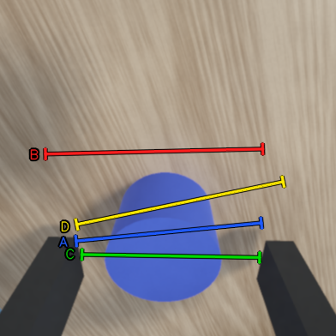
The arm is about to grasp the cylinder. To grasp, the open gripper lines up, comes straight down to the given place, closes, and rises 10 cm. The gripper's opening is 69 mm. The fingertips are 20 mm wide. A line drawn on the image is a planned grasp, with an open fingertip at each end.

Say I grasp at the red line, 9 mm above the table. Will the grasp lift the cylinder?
No.
